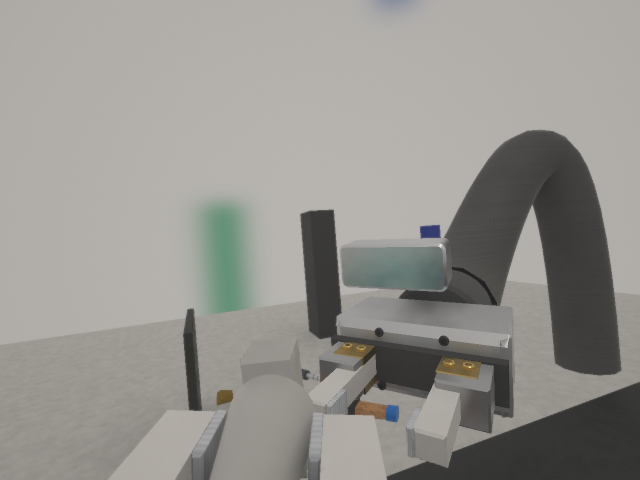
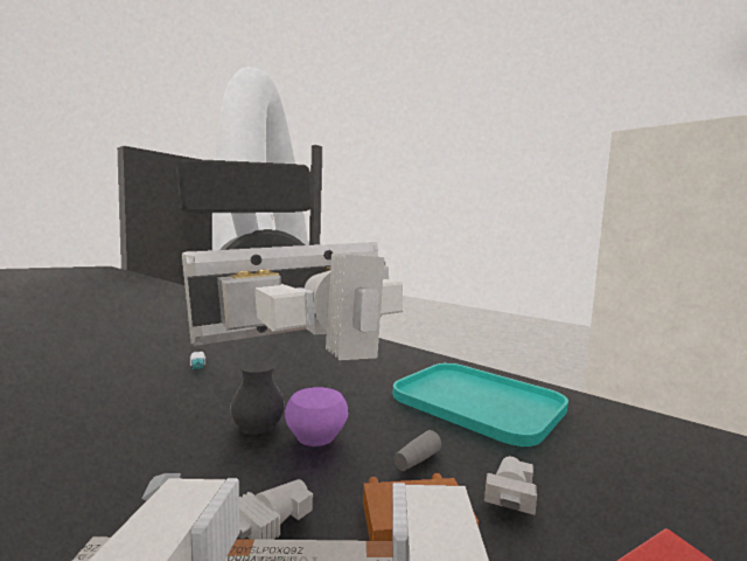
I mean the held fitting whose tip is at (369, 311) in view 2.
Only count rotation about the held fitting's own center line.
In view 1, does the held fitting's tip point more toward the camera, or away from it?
away
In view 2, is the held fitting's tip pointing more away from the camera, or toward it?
toward
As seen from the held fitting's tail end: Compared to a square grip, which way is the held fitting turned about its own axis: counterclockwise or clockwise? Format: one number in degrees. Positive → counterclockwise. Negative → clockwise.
7.2
